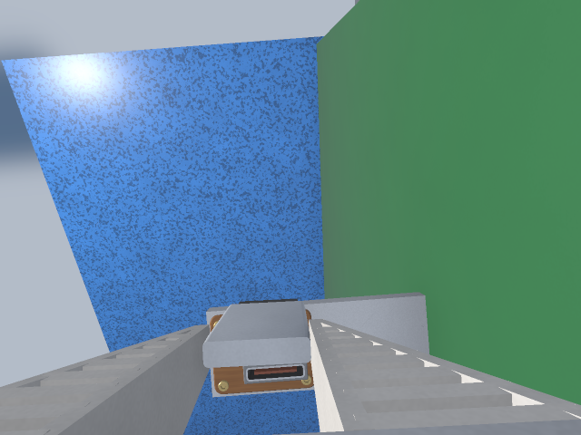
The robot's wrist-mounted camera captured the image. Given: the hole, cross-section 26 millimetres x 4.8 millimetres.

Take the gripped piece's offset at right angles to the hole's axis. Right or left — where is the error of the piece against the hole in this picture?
Left

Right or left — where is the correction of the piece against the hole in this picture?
Right

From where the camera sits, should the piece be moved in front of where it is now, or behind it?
behind

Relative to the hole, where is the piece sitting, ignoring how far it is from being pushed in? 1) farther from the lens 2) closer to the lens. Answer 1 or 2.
2

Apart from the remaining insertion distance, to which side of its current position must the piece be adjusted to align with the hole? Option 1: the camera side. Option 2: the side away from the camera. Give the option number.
2
